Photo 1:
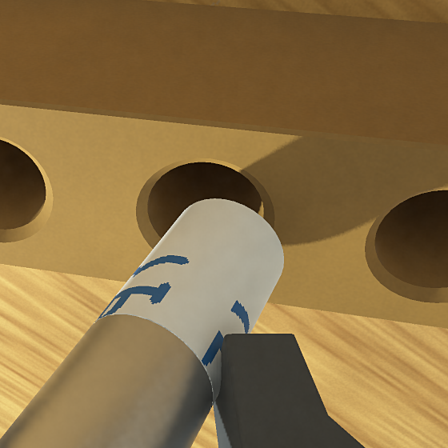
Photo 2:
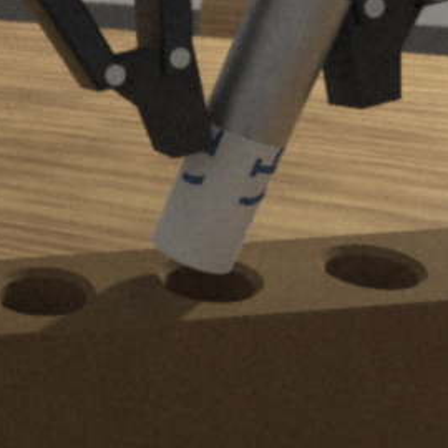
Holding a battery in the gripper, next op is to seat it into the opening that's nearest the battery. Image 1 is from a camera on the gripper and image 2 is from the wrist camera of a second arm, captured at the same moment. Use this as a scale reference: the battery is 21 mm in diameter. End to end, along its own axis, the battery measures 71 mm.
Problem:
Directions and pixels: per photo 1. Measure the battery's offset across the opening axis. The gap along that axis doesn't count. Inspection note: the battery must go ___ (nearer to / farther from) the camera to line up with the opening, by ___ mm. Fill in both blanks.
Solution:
Nearer to, 1.6 mm
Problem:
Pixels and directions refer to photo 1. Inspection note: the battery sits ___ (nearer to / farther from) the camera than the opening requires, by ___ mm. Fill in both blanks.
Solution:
Farther from, 1.6 mm
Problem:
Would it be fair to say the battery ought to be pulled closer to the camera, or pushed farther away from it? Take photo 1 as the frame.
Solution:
pulled
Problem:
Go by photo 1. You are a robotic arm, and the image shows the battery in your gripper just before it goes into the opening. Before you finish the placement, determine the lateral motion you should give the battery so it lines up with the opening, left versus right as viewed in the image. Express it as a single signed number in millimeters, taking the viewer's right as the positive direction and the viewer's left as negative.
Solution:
-5.0 mm
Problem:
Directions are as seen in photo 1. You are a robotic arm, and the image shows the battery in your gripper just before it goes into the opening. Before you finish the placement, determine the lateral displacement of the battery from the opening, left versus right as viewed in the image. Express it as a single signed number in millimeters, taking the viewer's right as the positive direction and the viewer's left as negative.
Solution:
+5.0 mm
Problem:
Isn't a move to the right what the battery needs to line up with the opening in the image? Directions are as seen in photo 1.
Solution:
No
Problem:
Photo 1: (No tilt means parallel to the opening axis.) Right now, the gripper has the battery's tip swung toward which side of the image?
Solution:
Right
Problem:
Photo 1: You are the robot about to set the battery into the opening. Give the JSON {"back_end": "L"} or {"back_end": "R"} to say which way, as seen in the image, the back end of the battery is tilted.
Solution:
{"back_end": "L"}
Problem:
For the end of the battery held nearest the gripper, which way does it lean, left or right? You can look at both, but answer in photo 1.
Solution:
left
